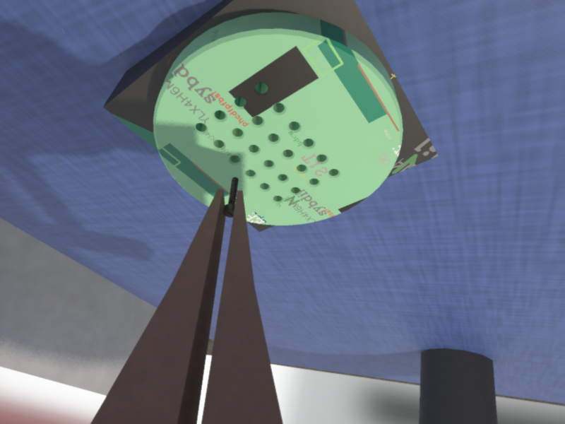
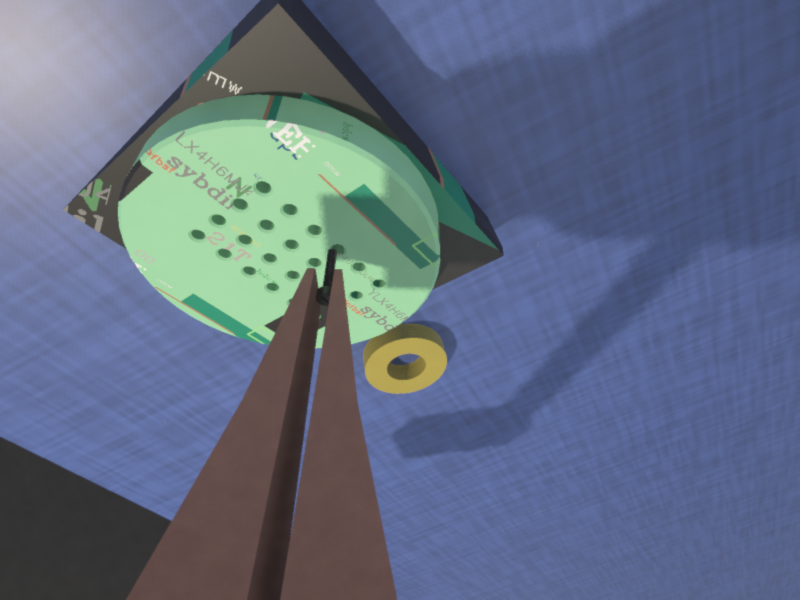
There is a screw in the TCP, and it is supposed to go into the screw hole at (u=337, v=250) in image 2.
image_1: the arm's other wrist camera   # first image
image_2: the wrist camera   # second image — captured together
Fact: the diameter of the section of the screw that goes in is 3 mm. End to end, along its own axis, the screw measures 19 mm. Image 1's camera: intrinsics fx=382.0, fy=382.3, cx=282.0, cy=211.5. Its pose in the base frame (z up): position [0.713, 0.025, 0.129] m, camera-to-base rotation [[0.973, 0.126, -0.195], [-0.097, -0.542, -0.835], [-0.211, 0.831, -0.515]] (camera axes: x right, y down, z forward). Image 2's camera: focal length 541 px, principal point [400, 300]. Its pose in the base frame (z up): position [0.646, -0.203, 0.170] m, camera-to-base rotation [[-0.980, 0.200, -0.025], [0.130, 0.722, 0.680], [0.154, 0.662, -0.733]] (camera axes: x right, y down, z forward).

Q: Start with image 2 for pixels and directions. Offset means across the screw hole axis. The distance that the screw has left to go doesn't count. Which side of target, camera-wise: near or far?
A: Near.
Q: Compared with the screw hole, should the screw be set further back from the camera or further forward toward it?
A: Further back
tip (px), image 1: [235, 179]
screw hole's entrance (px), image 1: [235, 160]
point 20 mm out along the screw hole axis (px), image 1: [229, 194]
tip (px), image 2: [332, 251]
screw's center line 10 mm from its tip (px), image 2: [329, 275]
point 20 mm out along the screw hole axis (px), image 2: [330, 298]
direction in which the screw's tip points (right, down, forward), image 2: [0.02, -0.77, 0.64]
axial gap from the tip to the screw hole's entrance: 6.0 mm
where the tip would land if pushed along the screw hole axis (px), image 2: [334, 237]
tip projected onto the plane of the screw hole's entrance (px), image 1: [236, 169]
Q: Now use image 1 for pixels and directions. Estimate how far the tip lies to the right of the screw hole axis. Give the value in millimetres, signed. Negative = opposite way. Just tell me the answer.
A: 1.3
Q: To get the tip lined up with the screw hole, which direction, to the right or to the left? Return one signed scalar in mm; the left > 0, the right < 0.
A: 1.3
